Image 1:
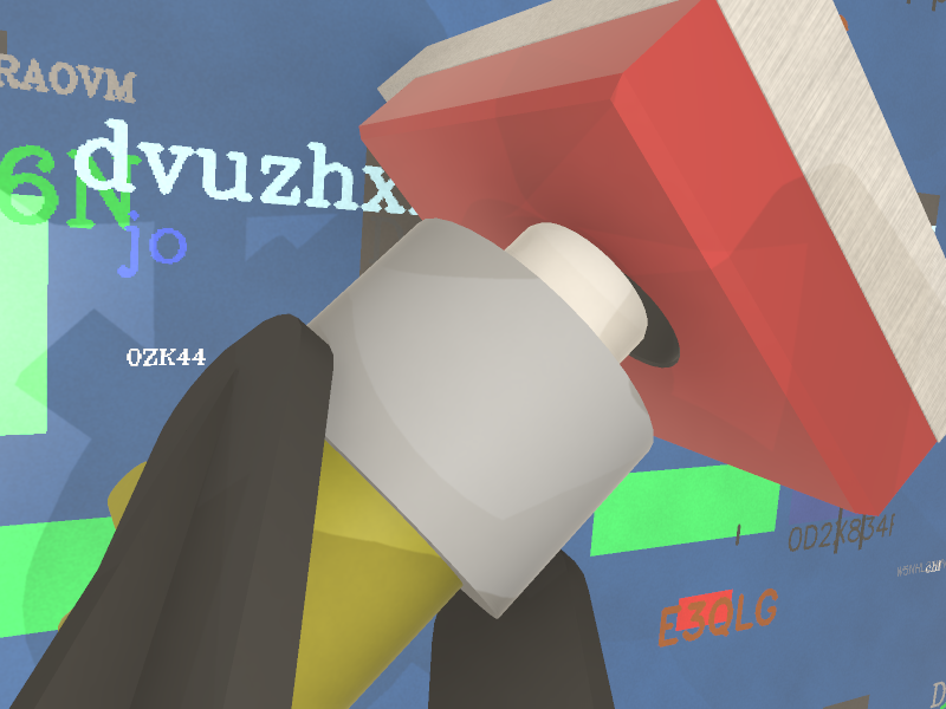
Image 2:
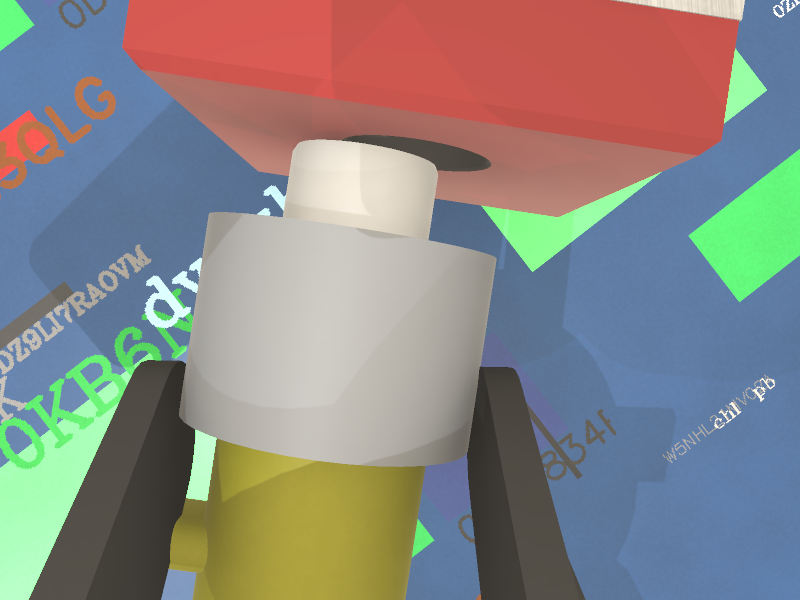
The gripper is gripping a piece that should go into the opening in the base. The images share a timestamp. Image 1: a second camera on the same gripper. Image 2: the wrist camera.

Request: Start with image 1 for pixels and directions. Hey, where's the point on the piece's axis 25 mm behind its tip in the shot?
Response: (464, 404)
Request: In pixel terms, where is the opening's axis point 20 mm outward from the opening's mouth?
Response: (523, 404)
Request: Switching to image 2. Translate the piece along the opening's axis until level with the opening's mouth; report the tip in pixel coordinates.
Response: (368, 145)
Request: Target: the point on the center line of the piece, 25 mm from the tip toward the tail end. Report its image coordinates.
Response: (342, 317)
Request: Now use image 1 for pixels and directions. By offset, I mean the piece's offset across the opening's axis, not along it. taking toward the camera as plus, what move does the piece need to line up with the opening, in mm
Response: -5 mm
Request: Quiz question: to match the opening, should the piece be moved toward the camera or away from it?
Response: Away from it
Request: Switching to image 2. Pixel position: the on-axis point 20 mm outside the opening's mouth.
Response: (397, 280)
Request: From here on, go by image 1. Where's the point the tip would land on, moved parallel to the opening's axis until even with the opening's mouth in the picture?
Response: (596, 272)
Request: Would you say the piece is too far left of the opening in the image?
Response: Yes
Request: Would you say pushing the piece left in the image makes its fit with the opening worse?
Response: Yes
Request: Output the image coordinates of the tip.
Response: (587, 281)
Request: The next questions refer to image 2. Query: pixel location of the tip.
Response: (366, 157)
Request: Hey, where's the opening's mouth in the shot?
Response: (416, 154)
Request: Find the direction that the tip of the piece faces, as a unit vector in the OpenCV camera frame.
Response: [0.15, -0.99, 0.00]
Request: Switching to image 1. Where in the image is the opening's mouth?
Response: (615, 309)
